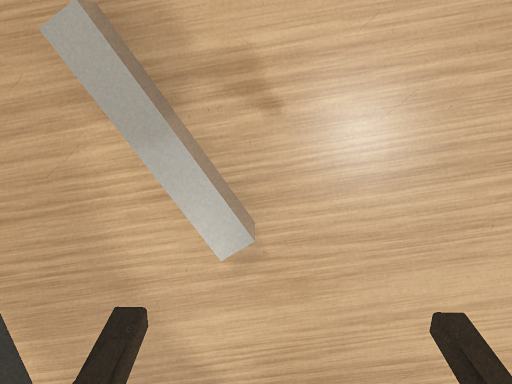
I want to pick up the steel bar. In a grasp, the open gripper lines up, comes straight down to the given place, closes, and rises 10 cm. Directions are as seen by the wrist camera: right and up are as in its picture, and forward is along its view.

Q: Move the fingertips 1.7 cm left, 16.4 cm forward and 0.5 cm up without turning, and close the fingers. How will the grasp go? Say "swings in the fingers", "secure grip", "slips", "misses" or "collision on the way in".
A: slips
